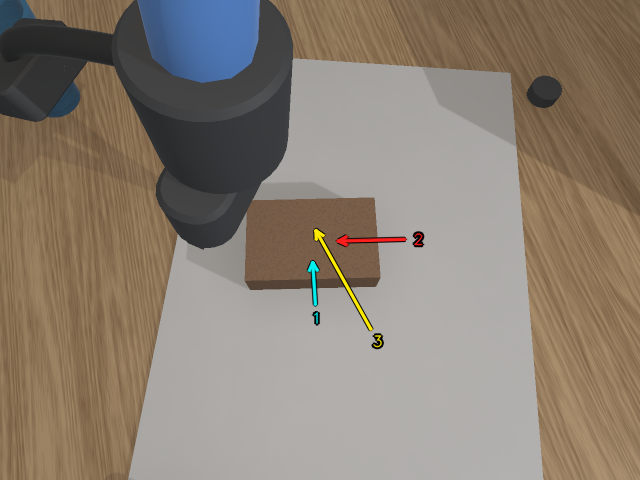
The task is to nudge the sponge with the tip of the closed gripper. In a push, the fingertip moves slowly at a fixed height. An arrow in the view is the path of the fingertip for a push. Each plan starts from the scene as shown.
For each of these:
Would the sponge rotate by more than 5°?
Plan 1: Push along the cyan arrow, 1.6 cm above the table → No
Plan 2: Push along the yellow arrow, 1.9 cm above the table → Yes
